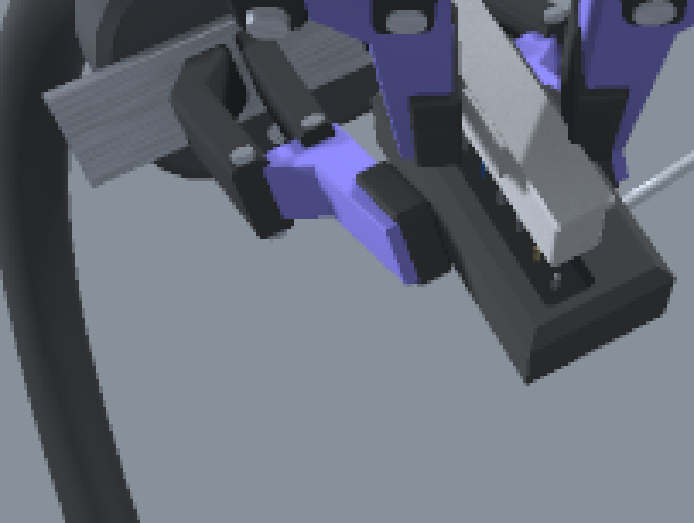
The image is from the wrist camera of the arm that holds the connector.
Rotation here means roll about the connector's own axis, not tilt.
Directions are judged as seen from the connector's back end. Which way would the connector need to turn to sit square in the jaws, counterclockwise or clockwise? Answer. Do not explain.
Clockwise
